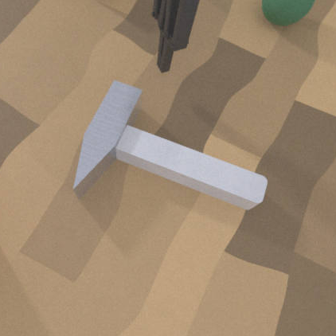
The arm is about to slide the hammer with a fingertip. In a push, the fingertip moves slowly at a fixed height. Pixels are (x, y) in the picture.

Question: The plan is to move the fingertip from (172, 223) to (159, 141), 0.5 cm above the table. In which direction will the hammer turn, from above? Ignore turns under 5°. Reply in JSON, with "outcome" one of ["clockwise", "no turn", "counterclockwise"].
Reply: {"outcome": "counterclockwise"}
